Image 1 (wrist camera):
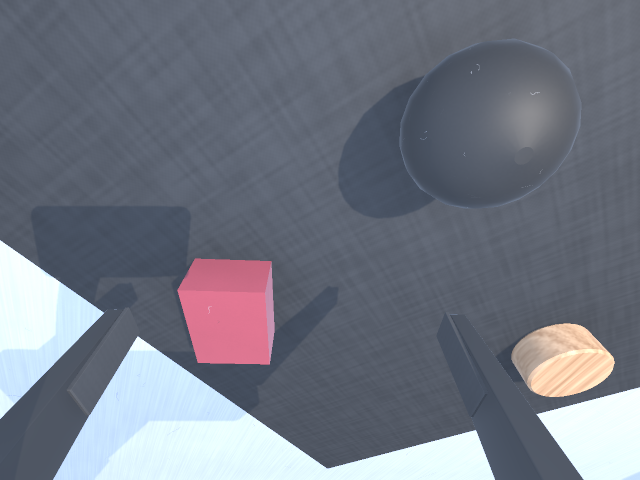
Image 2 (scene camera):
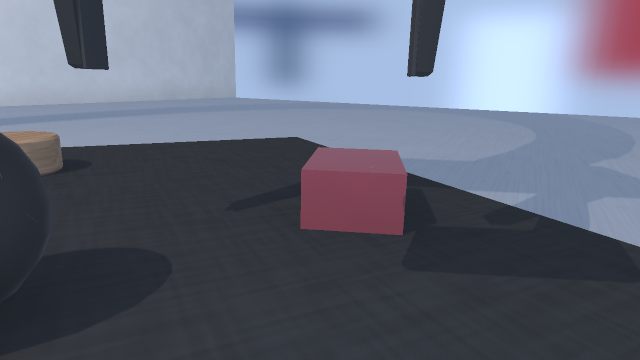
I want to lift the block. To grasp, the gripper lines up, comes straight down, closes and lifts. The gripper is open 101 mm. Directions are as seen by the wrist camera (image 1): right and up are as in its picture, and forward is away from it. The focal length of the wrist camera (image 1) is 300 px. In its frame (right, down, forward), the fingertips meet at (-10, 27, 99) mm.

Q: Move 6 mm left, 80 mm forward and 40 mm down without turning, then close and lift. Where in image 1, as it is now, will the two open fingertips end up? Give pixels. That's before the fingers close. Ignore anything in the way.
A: (207, 351) and (376, 353)

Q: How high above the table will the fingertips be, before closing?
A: 15 mm

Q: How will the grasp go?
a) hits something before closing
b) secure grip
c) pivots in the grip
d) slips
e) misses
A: a

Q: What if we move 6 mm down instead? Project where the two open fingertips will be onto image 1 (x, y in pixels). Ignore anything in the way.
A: (135, 338) and (440, 341)

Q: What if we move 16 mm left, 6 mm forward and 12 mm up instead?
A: (99, 280) and (388, 285)

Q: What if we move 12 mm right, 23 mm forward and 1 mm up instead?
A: (201, 302) and (447, 306)

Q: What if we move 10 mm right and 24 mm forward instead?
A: (195, 304) and (440, 307)
